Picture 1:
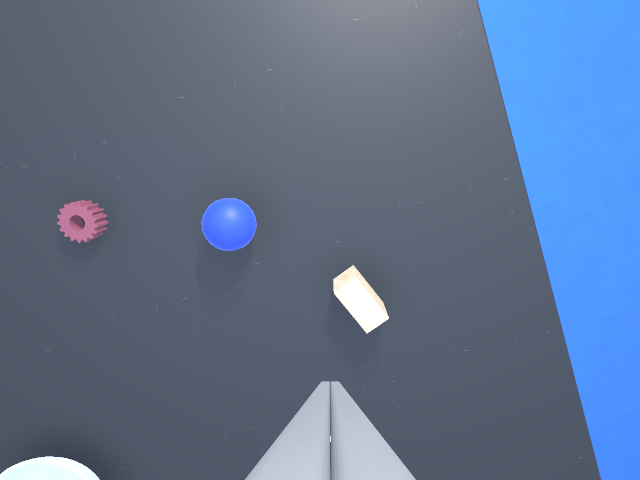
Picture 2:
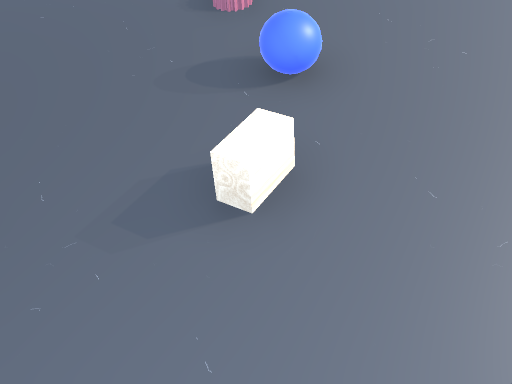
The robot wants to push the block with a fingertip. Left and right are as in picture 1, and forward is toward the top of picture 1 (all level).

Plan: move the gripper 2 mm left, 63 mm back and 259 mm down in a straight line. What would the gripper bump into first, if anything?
The block
